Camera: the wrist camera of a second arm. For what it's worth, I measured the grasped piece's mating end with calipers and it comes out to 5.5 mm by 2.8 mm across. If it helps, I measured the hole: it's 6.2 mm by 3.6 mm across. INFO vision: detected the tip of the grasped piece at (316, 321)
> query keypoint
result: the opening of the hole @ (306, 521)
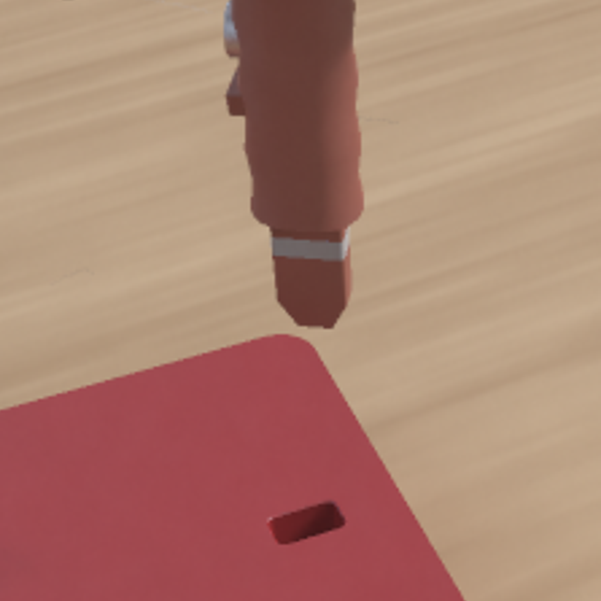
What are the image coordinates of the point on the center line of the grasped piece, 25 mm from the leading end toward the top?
(293, 20)

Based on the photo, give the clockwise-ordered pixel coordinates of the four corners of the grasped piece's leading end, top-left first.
(300, 314), (336, 317), (332, 328), (296, 325)

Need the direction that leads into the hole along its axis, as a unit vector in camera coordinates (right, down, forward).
[0.01, 0.67, 0.74]

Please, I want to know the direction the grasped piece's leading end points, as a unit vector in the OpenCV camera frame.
[-0.01, 0.67, 0.74]

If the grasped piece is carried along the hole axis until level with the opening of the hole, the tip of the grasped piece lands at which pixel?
(338, 532)

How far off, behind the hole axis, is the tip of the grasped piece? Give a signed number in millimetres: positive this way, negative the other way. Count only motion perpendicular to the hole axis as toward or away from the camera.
-1.7

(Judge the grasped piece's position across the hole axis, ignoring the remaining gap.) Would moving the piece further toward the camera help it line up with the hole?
No

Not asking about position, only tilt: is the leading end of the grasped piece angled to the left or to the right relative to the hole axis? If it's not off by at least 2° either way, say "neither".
neither

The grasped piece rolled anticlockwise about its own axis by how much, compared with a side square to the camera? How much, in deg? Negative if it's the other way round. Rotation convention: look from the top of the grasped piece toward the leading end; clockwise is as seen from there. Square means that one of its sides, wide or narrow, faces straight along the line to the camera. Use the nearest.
-13

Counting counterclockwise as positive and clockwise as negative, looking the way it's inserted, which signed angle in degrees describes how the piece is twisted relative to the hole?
-30°
